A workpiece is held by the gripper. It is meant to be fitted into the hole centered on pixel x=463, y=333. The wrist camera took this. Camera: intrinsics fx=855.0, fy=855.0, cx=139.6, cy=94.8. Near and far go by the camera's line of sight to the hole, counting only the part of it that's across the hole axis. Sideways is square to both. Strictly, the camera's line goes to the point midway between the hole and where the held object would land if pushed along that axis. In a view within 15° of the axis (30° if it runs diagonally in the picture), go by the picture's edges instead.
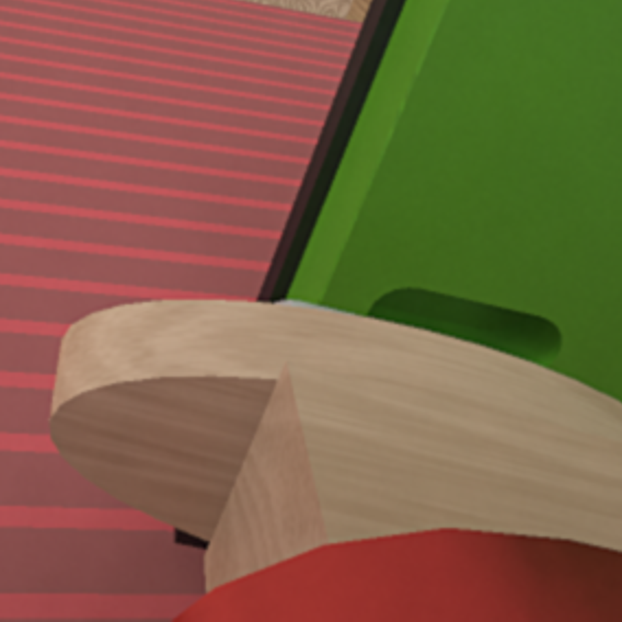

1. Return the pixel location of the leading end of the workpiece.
(360, 350)

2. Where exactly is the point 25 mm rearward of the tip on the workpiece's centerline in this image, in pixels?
(443, 577)

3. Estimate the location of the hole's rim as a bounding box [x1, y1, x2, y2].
[365, 287, 561, 377]

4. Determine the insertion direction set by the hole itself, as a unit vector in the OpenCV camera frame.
[0.04, -0.42, 0.91]

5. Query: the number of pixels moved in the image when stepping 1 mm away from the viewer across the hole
6.1

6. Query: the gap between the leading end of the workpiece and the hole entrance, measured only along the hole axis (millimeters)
22 mm

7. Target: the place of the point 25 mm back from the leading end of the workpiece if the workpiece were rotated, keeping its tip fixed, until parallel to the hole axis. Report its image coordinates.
(429, 595)

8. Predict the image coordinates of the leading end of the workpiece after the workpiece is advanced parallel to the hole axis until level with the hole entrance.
(324, 223)

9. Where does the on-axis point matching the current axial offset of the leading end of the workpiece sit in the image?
(528, 476)

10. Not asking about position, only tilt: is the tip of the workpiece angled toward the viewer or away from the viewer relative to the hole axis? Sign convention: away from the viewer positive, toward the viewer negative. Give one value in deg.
3

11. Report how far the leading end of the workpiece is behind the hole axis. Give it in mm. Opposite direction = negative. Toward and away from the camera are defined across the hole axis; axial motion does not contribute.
-22

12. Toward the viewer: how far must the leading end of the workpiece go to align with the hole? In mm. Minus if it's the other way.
-22

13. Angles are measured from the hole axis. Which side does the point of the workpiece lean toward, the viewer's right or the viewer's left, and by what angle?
The viewer's left, 3°

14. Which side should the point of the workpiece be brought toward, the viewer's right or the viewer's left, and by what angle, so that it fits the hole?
The viewer's right, 3°

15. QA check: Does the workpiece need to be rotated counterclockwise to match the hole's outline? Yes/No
Yes
